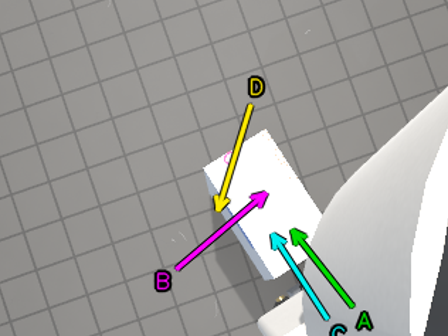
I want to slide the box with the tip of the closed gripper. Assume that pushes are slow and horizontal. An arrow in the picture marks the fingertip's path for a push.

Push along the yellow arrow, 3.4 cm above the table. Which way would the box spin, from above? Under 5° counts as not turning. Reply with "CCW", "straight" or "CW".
CCW
